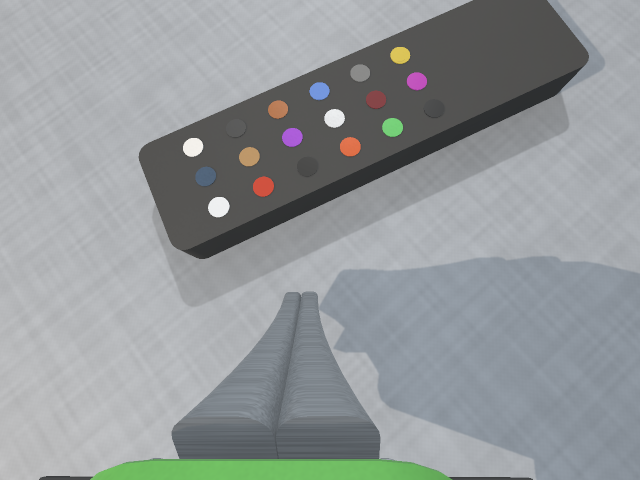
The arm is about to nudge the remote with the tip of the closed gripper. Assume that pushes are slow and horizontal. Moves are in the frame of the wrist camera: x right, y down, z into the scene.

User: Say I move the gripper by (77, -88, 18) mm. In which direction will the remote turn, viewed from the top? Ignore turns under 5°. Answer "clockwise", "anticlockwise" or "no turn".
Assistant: anticlockwise
